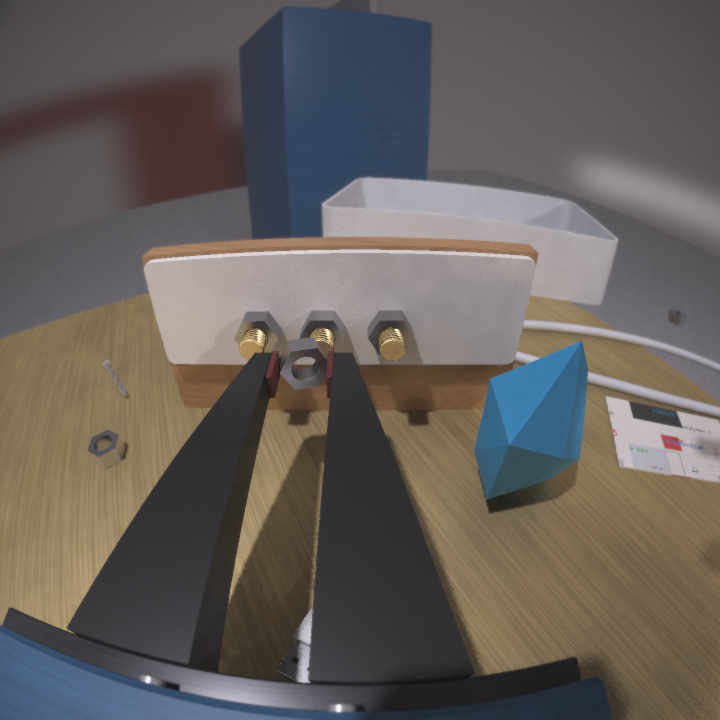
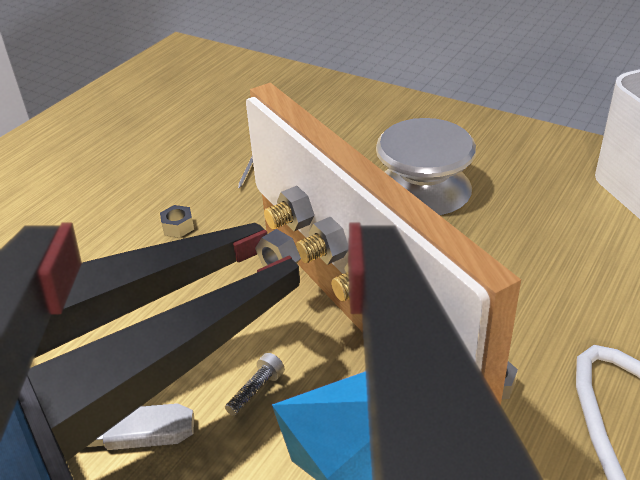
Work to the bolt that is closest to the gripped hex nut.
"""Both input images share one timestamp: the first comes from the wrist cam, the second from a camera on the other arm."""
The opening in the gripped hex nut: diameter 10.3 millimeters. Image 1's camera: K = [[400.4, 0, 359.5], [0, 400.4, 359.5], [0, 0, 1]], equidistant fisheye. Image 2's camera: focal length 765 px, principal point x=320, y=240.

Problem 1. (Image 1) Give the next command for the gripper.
Swing the gripped hex nut's tail end 14° left and 6° away from the camera, pivoting on its leading end. Shift the gripped hex nut 6.2 mm right and 1.6 mm towards the camera. Then guide it straight on.
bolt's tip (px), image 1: x=320, y=350
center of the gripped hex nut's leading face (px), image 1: x=302, y=357
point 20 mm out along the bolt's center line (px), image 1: x=315, y=383
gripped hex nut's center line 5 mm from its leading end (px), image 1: x=304, y=364
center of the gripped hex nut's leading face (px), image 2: x=285, y=248
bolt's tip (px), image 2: x=301, y=252
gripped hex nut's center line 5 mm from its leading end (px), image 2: x=276, y=254
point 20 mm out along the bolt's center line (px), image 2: x=258, y=271
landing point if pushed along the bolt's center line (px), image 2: x=293, y=244
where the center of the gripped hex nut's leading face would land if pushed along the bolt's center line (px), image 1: x=303, y=351
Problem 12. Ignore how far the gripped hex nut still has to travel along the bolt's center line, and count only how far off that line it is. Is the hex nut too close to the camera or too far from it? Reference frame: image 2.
Too far
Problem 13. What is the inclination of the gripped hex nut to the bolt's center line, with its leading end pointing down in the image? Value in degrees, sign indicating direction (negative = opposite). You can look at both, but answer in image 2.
-8
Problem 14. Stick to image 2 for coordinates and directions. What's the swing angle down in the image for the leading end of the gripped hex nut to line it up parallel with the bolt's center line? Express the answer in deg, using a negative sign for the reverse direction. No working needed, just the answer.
8
